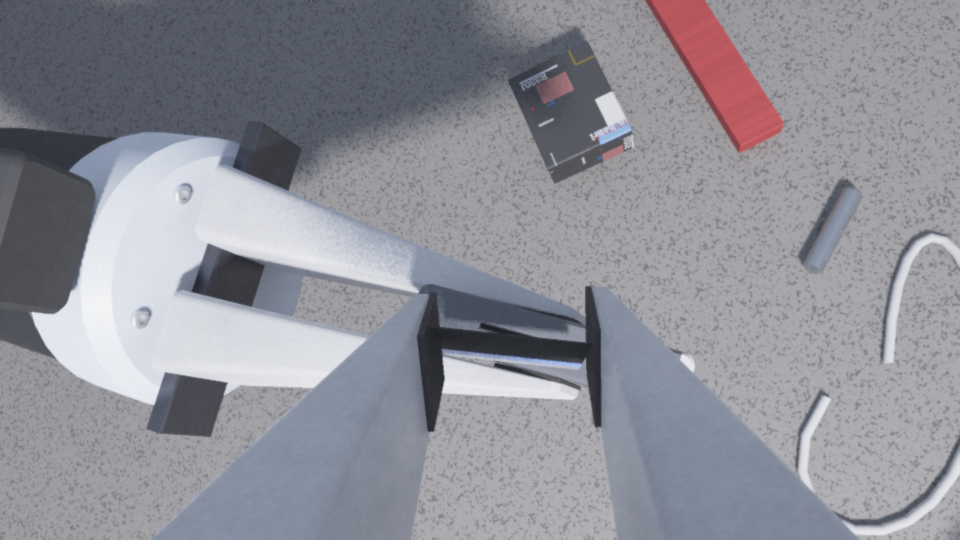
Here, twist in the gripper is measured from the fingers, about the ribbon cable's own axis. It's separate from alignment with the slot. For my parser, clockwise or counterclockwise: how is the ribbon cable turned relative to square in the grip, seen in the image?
clockwise
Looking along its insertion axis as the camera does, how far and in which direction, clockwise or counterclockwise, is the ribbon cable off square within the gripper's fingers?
It's 8° clockwise off square in the fingers.
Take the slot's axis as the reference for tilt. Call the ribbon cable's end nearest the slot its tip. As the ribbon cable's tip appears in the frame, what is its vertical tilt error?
Tip tilted down
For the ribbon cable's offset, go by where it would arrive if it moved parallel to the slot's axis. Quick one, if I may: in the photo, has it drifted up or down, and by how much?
Down, 4.6 mm
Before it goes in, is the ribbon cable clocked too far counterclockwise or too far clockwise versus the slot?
counterclockwise
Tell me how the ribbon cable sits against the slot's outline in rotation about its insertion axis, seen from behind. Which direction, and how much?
Counterclockwise, 9 degrees
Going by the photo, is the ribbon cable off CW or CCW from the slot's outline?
It's off 9° CCW.
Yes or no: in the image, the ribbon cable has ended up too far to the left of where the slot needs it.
Yes
